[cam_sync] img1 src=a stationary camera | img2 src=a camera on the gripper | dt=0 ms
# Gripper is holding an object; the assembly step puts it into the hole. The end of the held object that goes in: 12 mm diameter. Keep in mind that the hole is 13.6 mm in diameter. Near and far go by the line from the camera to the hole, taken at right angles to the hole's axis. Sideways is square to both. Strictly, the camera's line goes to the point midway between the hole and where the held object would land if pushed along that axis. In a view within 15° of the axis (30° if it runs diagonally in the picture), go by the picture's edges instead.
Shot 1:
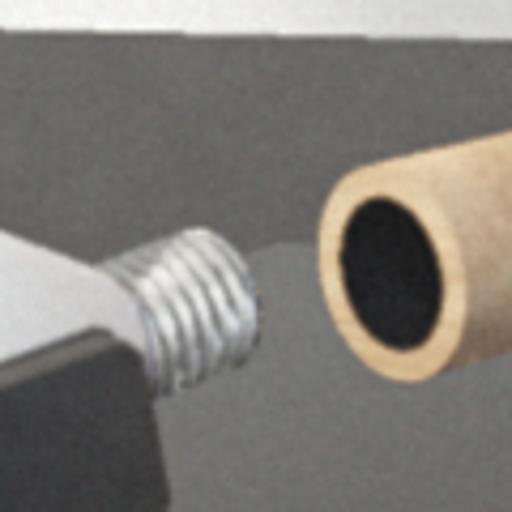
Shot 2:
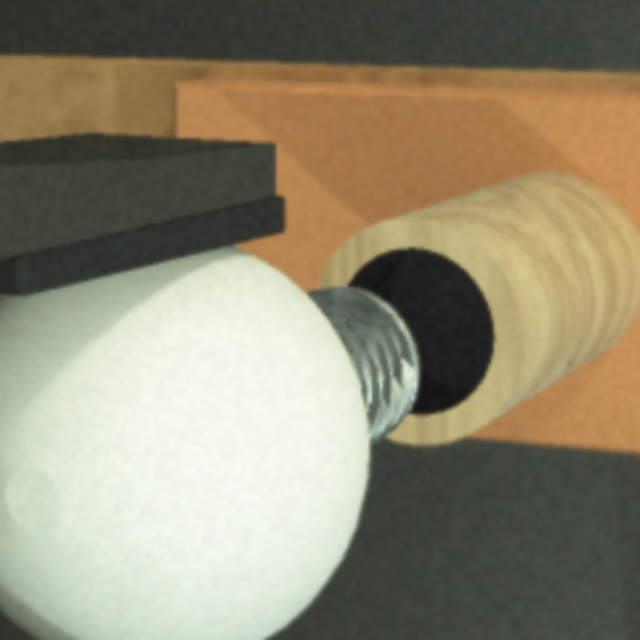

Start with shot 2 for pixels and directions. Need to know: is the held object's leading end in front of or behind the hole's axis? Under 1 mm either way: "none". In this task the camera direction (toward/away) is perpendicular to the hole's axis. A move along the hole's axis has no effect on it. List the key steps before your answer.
Shot 2: leading end at (350, 363), hole at (414, 331)
Shot 1: leading end at (216, 297), hole at (390, 274)
Let g be the gap along the axis, d the offset away from shot 2's camera, and s the offset downward in shot 2
s ≈ 0.1 mm
In shot 2 it looks 5.3 mm out along the axis: 0.38 g + 0.92 d = 5.3
In shot 1 it looks 14.1 mm out along the axis: 0.76 g - 0.12 d - 0.64 s = 14.1
Solving: g = 18.3 mm, d = -1.8 mm
=> In front

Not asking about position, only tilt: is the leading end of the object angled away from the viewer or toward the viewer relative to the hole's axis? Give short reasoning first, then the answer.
If it were straight, the object would be seen about 24° from end-on
It's seen about 29° from end-on
Its rear end leans 29 - 24 = 5° away from the viewer, so its leading end points toward the viewer
=> Toward

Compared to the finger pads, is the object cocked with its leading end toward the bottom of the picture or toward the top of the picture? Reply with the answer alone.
Up
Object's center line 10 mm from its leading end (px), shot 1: (121, 334)
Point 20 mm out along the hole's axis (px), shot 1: (208, 324)
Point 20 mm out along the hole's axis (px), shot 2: (320, 375)
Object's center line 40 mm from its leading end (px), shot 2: (45, 494)
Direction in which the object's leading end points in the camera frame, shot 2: [0.49, -0.03, 0.87]
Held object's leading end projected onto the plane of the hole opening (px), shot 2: (435, 323)
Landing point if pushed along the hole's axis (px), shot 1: (383, 253)
